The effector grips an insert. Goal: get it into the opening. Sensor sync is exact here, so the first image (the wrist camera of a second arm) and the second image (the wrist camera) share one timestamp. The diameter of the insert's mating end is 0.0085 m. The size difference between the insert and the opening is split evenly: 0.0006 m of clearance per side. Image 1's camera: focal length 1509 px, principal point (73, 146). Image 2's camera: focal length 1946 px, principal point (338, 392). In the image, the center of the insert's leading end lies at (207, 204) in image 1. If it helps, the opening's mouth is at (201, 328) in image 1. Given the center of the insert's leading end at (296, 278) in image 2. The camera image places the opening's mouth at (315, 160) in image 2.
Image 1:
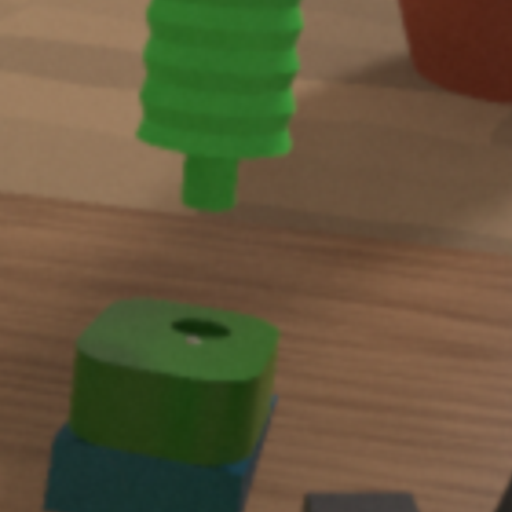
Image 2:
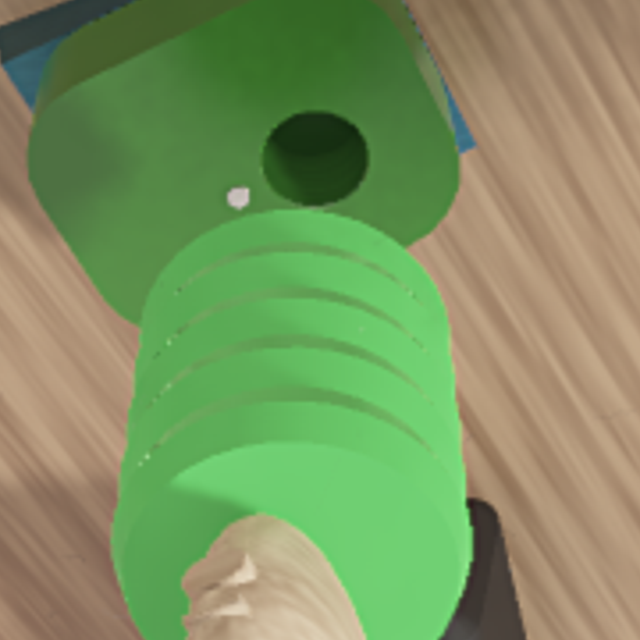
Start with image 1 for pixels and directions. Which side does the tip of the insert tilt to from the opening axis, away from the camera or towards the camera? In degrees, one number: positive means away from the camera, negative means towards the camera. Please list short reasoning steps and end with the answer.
If it were straight, the insert would be seen about 78° from end-on
It's seen about 76° from end-on
Its rear end leans 78 - 76 = 2° towards the camera, so its tip points away from the camera
Answer: 2
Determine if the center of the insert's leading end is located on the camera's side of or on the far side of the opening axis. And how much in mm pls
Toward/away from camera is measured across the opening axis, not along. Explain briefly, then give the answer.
Image 1: tip at (207, 204), opening at (201, 328)
Image 2: tip at (296, 278), opening at (315, 160)
Let g be the gap along the axis, d the offset away from image 1's camera, and s the offset to the right in image 1
s ≈ -1.3 mm
In image 1 it looks 19.2 mm out along the axis: 0.96 g + 0.29 d = 19.2
In image 2 it looks -2.4 mm across the axis (right is positive): 0.86 d + 0.51 s = -2.4
Solving: g = 20.6 mm, d = -2.0 mm
Answer: Camera's side, 2.0 mm
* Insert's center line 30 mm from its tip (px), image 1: (224, 13)
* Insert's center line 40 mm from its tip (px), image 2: (291, 594)
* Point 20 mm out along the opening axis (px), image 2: (324, 273)
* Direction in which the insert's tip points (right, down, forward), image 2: [-0.01, -0.56, 0.83]
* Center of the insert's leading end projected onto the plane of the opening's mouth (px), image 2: (288, 161)
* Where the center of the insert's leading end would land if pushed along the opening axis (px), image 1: (192, 331)
